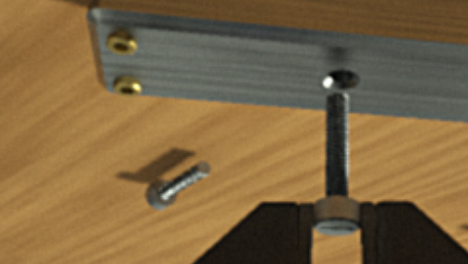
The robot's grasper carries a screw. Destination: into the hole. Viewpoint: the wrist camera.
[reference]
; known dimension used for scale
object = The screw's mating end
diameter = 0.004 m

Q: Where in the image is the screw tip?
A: (337, 97)
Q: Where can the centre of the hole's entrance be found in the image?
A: (341, 79)
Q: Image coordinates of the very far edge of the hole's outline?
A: (341, 86)
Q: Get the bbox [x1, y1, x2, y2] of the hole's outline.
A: [328, 72, 354, 86]
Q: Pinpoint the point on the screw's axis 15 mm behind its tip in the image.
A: (336, 177)
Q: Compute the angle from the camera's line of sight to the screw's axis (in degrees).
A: 60
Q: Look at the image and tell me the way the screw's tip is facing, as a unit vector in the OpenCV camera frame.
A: [0.00, -0.90, 0.45]
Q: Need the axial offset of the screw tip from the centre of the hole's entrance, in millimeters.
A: 3.9
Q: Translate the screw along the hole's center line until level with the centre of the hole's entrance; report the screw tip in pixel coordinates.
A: (337, 78)
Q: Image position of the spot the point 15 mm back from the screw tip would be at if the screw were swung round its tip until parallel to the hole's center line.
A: (337, 176)
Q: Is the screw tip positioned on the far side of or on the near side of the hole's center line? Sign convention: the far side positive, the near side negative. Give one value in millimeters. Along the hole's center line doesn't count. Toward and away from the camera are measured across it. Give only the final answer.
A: -0.6
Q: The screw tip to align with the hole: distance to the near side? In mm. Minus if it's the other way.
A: -0.6
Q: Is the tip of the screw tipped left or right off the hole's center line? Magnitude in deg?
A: 0°
